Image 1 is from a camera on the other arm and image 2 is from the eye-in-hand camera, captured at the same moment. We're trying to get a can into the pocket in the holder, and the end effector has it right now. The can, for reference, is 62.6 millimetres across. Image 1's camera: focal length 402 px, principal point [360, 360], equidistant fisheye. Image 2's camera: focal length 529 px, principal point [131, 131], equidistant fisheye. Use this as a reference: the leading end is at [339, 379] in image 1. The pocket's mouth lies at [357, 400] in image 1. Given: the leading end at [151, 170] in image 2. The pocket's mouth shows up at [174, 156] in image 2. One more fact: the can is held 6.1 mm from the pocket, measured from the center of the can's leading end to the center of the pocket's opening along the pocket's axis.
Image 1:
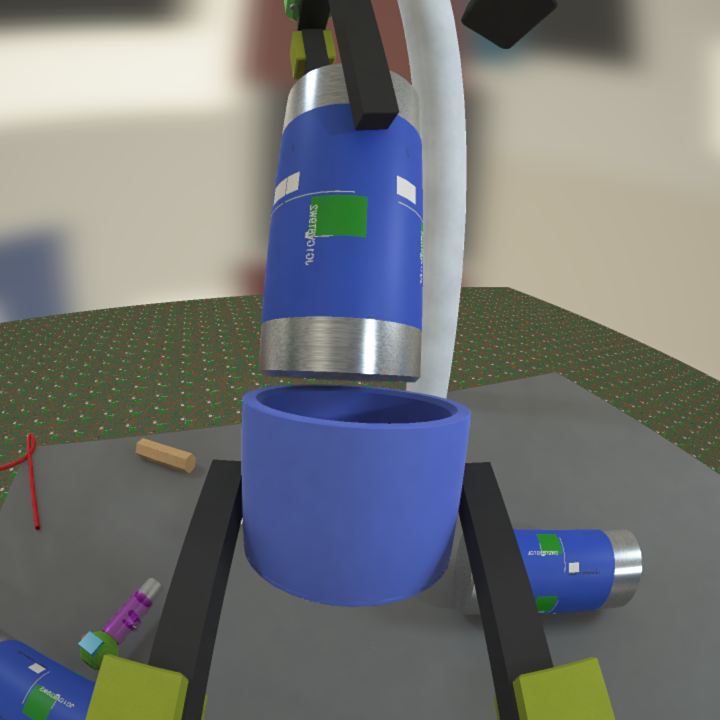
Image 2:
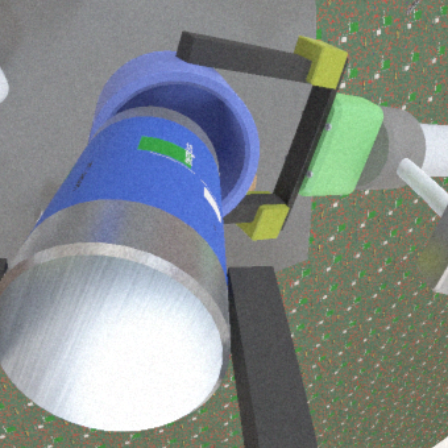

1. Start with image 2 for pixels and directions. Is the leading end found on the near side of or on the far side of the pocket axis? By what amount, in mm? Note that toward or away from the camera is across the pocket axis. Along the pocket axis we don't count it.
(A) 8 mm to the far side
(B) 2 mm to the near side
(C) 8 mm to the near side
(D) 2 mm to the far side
D

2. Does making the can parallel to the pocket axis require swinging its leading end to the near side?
yes

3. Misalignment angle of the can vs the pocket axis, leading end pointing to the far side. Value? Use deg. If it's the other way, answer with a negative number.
+2

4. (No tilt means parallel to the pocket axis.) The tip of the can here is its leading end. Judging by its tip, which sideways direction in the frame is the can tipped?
Right

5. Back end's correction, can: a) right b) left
a
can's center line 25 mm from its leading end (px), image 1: [342, 316]
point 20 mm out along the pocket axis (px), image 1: [360, 345]
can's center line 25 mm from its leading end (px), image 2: [145, 191]
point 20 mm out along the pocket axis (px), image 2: [178, 172]
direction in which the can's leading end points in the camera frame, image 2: [0.12, -0.29, 0.95]
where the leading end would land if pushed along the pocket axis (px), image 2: [150, 165]
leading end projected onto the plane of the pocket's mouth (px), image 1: [338, 395]

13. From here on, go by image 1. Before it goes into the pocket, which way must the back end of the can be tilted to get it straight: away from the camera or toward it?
The back end must be tilted 7° toward the camera.

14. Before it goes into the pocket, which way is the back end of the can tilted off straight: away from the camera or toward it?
The back end is tilted 7° away from the camera.
